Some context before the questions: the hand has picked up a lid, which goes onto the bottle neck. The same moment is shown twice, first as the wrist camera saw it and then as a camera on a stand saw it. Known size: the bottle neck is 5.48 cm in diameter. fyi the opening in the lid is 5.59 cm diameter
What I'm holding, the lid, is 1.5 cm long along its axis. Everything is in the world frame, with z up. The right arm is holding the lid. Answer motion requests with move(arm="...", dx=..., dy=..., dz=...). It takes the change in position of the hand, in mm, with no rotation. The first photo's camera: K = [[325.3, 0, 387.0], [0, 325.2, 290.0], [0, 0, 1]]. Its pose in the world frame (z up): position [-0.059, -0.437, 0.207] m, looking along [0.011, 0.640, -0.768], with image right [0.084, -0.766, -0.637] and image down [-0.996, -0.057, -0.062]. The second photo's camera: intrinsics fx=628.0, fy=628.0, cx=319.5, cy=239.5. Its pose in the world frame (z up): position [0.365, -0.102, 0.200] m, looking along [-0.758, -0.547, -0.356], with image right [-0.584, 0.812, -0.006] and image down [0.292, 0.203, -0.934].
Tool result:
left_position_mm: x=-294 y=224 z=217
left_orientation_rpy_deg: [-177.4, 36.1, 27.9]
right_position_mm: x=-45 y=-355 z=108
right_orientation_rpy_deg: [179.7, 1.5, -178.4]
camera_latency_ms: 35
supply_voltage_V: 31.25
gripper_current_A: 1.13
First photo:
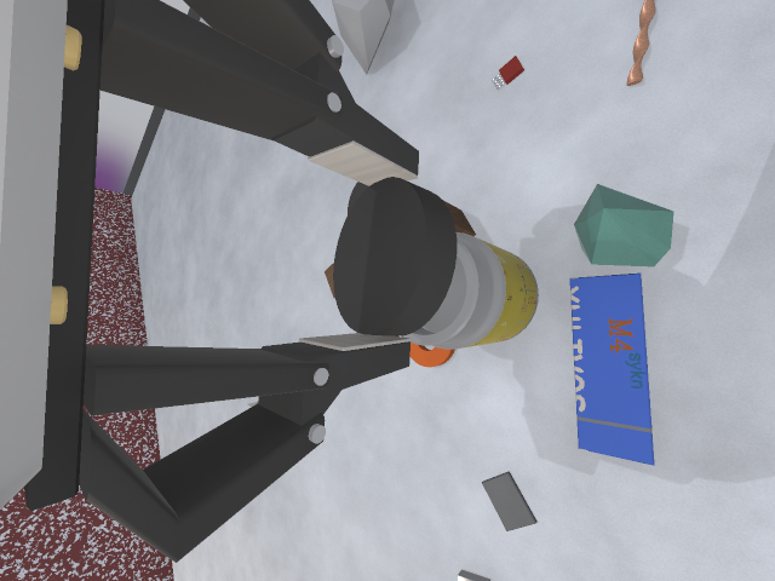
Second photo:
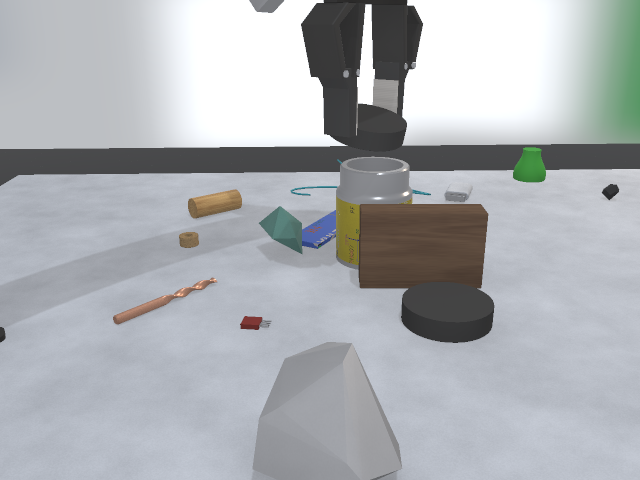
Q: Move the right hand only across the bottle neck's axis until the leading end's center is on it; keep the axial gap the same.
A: move(arm="right", dx=-9, dy=4, dz=0)

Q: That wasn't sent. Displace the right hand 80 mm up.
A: move(arm="right", dx=0, dy=0, dz=80)
